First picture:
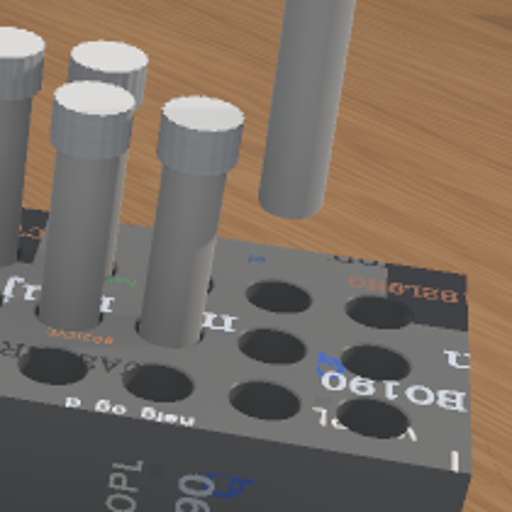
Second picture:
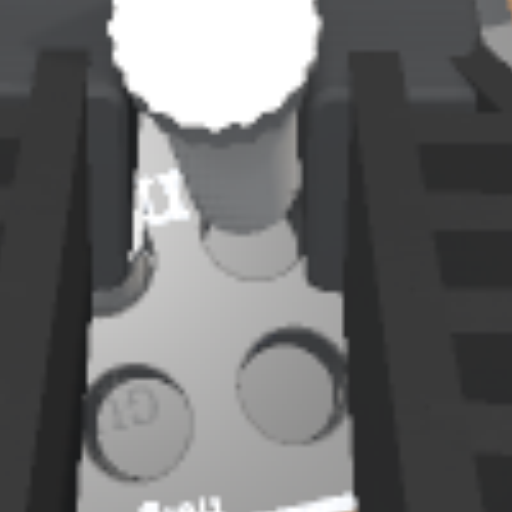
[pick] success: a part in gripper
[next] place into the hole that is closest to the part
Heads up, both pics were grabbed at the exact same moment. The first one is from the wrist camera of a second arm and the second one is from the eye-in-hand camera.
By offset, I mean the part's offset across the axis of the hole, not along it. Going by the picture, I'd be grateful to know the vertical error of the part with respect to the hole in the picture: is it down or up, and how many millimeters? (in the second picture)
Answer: Up, 1 mm
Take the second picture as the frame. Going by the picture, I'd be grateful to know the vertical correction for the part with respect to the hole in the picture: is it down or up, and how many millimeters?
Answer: Down, 1 mm
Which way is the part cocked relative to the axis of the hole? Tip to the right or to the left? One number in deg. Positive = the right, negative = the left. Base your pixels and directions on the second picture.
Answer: 2
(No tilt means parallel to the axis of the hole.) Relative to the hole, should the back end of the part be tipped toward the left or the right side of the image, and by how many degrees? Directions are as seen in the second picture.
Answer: Toward the right side, 2 degrees
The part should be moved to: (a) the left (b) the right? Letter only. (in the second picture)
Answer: b
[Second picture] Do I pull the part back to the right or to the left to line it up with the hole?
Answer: right
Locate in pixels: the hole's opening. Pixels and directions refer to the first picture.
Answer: (272, 345)
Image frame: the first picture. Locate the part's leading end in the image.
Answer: (289, 206)
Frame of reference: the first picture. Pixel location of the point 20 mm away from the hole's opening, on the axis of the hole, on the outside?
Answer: (294, 232)
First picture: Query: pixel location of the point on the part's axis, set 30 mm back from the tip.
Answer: (318, 14)
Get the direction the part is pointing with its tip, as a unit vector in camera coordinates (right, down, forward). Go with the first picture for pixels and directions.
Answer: [-0.02, 0.81, 0.58]
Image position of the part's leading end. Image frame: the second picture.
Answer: (241, 181)
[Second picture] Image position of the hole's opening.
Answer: (255, 223)
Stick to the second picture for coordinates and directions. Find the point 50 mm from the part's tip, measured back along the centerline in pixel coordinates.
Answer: (223, 77)
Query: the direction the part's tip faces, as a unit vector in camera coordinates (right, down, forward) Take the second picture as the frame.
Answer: [0.09, 0.27, 0.96]
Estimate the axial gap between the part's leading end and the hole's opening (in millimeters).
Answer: 24 mm
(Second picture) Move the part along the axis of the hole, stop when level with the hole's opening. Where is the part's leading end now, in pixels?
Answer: (239, 212)
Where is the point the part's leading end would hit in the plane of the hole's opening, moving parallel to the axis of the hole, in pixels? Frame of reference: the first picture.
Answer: (263, 339)
